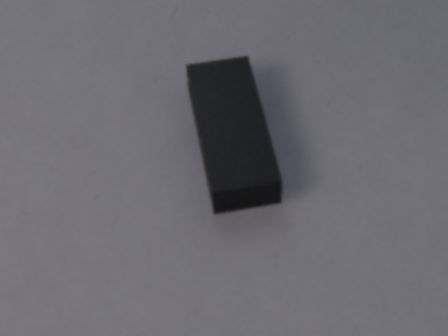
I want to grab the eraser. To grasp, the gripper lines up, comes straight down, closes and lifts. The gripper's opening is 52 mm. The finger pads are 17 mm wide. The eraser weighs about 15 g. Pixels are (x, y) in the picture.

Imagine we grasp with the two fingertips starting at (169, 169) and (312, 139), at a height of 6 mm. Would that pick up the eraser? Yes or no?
Yes
